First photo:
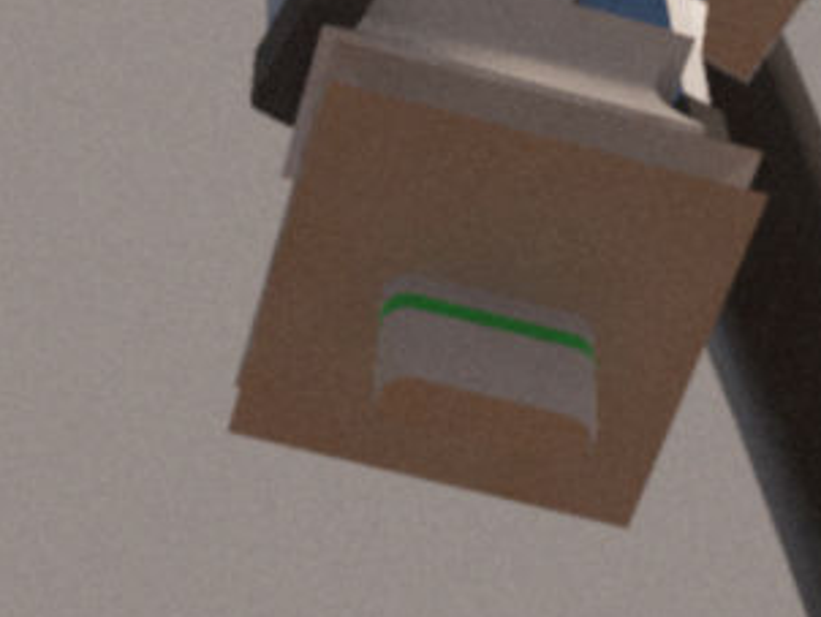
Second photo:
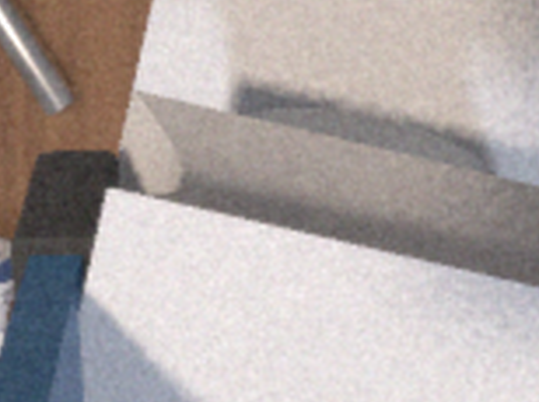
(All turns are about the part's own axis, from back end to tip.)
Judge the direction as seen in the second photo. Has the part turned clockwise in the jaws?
yes
